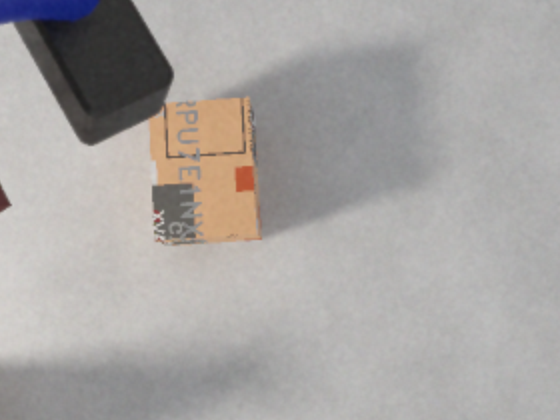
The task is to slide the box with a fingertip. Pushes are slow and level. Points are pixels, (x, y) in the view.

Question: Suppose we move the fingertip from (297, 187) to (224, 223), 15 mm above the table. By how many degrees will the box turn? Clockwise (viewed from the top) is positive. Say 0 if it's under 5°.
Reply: 44
